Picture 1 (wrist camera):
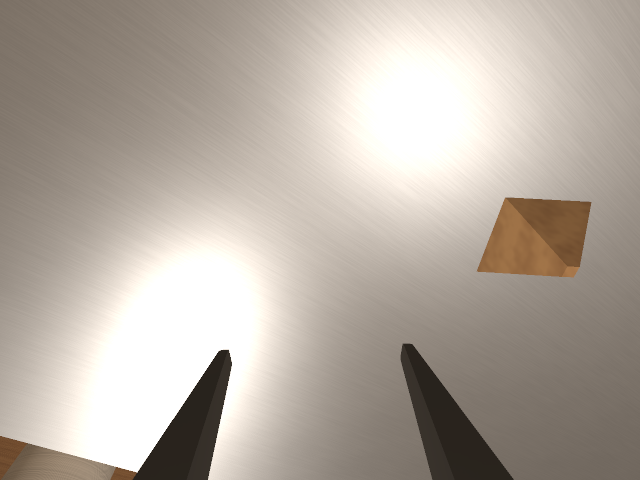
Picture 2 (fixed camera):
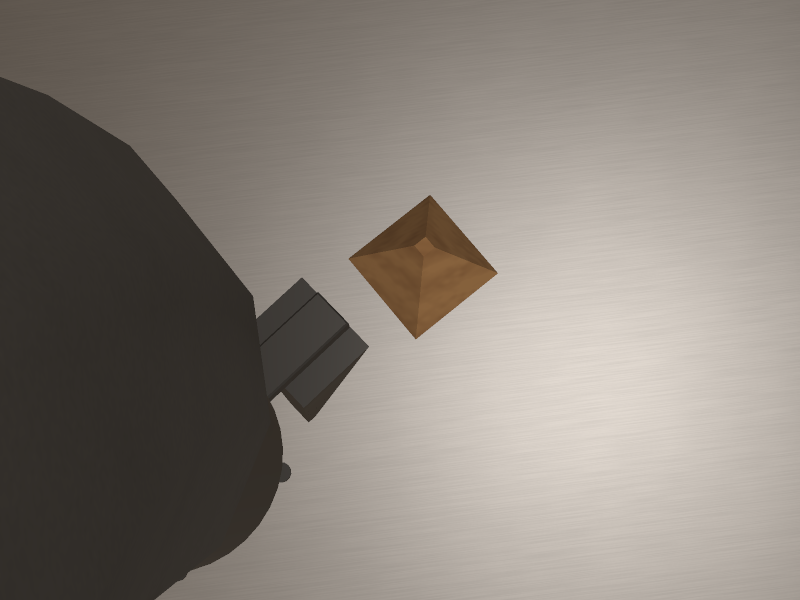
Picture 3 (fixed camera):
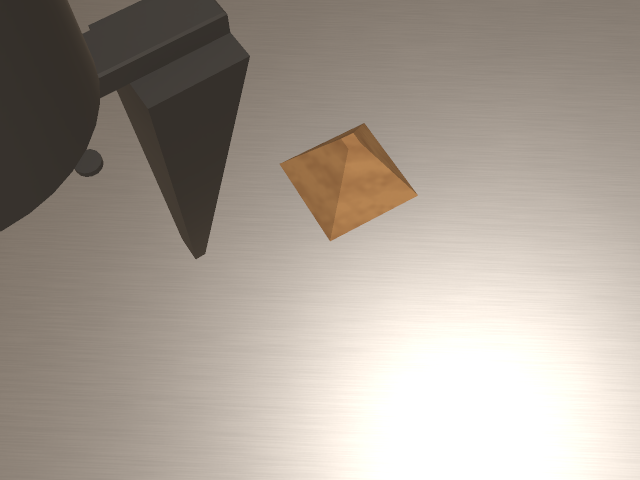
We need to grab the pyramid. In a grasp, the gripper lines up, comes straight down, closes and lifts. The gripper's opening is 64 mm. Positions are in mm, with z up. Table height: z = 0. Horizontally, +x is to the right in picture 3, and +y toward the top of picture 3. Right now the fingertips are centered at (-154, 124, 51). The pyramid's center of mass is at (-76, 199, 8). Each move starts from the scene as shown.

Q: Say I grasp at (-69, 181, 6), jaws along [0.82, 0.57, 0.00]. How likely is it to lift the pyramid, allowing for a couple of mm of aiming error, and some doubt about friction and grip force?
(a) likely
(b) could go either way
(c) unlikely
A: b

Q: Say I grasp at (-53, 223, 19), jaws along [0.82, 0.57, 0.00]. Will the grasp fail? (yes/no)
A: yes

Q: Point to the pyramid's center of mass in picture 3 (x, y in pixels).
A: (348, 169)

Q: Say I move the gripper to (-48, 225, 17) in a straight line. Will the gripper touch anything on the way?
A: Yes.
